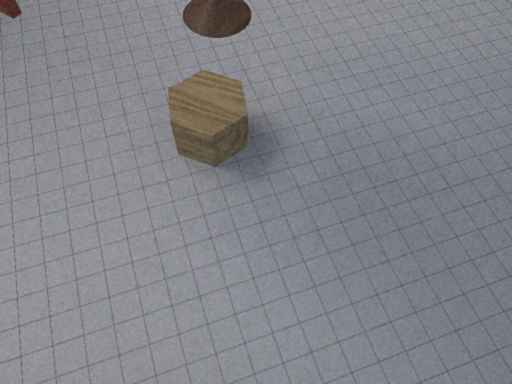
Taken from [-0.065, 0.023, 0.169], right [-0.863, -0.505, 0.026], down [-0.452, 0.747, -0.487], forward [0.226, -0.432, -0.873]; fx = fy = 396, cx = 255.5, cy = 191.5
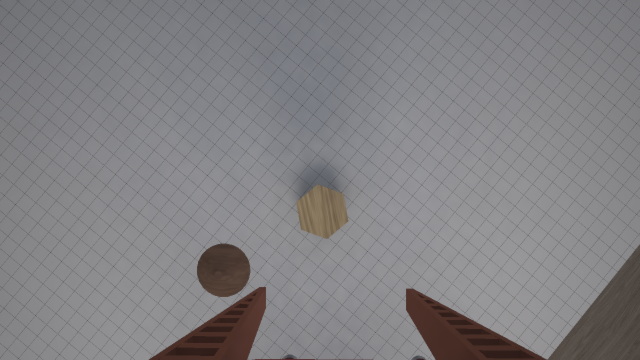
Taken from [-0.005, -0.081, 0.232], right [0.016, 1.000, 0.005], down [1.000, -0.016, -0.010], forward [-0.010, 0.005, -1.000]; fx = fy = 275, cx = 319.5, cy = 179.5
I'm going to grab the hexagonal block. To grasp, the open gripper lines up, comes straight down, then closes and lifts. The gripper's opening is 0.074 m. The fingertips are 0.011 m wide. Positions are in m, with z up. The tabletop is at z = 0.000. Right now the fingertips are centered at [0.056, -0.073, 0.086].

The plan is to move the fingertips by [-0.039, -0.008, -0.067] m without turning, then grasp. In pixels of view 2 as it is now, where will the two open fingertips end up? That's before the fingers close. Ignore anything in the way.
[272, 210] and [367, 211]

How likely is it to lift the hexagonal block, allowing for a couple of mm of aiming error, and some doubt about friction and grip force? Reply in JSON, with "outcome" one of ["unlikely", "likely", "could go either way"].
{"outcome": "likely"}
